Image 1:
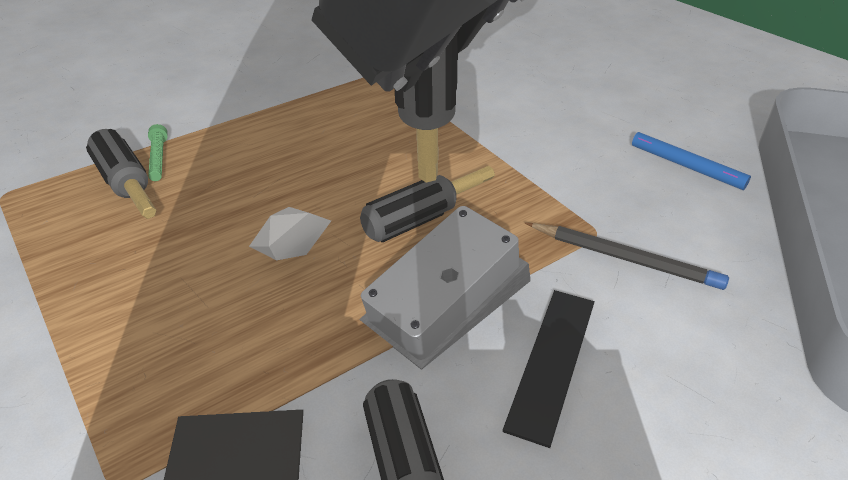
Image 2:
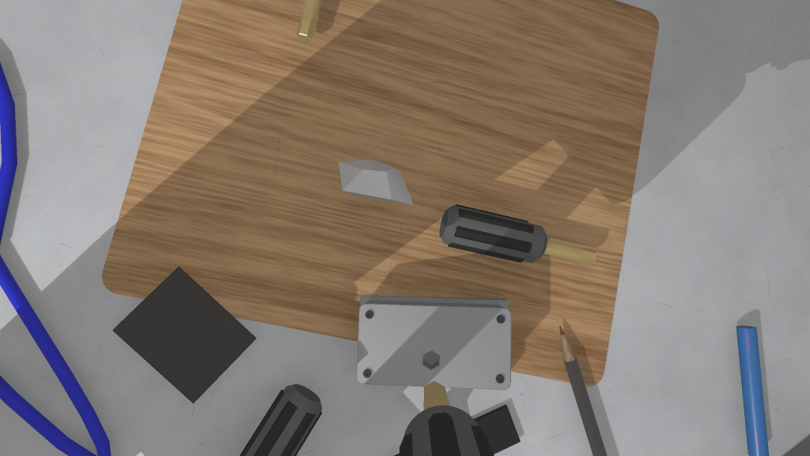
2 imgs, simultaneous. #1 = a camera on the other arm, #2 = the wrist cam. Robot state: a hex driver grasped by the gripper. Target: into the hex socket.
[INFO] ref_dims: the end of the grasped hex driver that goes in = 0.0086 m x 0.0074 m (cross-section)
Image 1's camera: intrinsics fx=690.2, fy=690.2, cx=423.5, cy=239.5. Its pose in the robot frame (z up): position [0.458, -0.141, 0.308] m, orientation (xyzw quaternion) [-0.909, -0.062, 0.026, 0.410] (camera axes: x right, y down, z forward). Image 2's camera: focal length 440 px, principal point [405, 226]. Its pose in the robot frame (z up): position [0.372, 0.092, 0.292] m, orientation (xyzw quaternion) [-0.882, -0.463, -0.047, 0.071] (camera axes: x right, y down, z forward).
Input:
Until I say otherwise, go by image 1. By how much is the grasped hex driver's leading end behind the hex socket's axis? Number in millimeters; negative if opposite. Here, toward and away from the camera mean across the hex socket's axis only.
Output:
2.1
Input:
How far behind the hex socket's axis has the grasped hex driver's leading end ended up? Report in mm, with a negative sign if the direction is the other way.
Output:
2.1
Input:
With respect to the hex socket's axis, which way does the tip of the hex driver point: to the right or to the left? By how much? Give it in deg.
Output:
6° left
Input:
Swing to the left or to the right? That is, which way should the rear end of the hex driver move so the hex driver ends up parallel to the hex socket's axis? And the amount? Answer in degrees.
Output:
6° left
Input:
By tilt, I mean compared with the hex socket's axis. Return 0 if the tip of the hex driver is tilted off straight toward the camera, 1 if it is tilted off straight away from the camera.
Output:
1
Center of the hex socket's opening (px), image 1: [449, 274]
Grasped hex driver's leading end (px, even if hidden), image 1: [428, 176]
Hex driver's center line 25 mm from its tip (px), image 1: [427, 132]
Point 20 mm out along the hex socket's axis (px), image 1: [445, 248]
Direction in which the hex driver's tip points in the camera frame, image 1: [0.02, 0.62, 0.78]
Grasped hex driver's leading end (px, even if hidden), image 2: [434, 392]
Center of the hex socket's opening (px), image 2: [431, 360]
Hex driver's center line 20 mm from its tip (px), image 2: [438, 417]
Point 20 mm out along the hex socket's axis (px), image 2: [432, 369]
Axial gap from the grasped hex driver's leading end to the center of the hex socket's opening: 66.3 mm
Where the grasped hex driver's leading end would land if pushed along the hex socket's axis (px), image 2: [431, 354]
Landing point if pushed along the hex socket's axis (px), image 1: [444, 272]
